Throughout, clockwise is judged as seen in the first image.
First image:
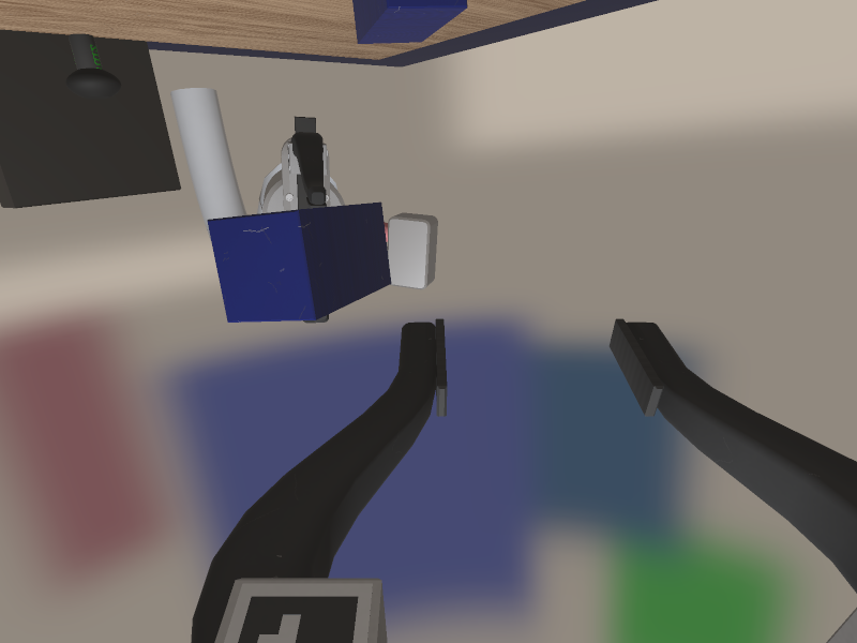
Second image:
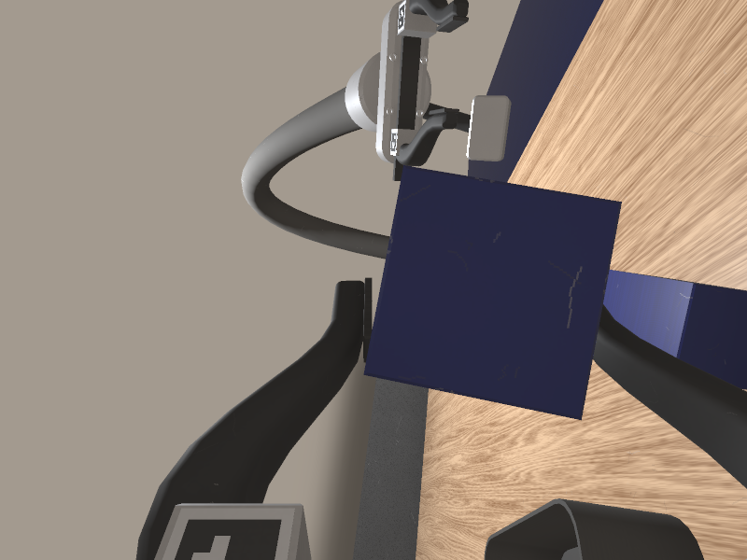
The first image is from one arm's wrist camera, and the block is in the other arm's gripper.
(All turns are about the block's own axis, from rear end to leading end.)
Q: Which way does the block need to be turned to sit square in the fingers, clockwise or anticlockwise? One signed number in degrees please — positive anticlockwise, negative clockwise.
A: -11
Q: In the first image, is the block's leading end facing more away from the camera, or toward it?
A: Toward
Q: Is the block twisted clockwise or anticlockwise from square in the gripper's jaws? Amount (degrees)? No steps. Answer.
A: Anticlockwise, 11°
